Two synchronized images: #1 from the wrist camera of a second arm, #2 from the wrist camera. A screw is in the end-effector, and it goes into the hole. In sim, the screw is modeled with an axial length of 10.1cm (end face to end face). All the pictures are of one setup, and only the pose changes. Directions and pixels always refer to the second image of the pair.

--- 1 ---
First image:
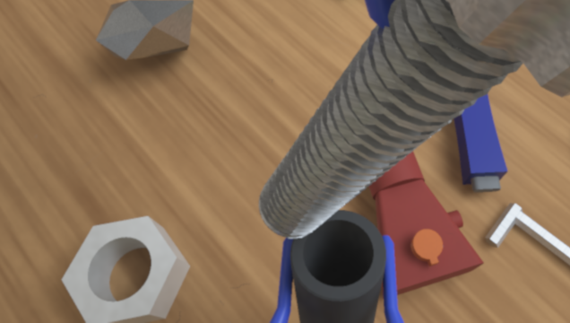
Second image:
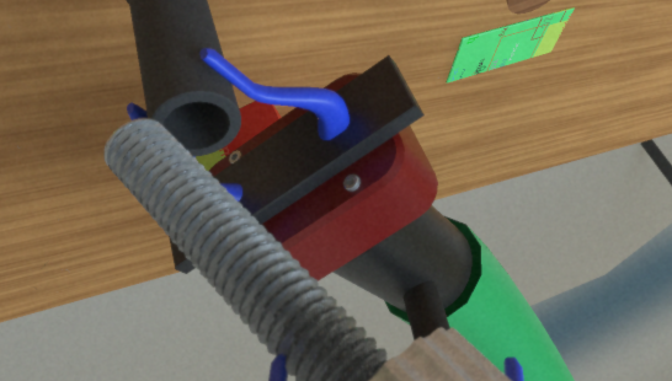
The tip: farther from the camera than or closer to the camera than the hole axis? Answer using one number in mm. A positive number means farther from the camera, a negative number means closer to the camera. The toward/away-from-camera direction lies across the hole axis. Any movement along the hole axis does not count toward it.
-0.7
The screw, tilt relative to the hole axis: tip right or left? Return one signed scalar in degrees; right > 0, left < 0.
-23
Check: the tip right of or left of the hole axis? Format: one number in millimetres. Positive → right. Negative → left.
-15.0
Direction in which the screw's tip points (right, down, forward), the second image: [-0.69, -0.56, 0.46]

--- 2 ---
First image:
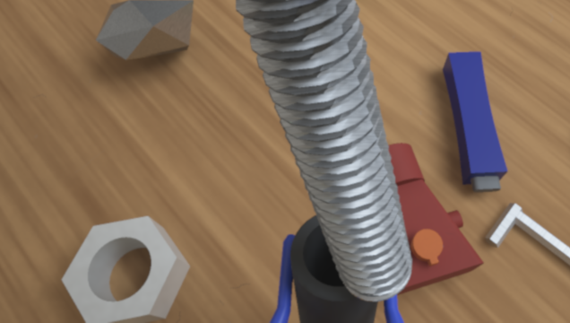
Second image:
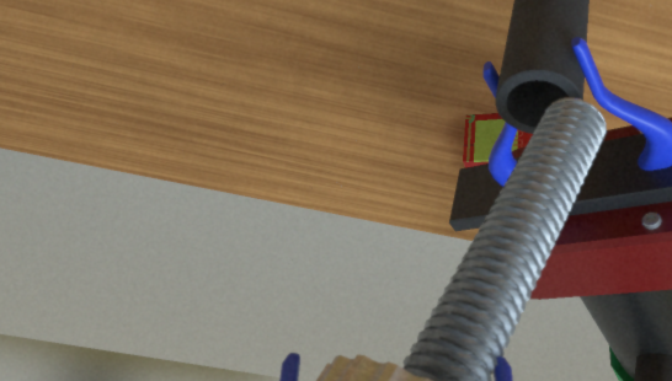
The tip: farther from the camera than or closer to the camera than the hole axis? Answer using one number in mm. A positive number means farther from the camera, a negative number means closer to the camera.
1.7
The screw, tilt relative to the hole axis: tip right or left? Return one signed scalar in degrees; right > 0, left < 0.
15
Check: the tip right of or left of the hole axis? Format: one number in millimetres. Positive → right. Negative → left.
9.8
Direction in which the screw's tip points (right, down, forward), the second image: [0.47, -0.65, 0.59]
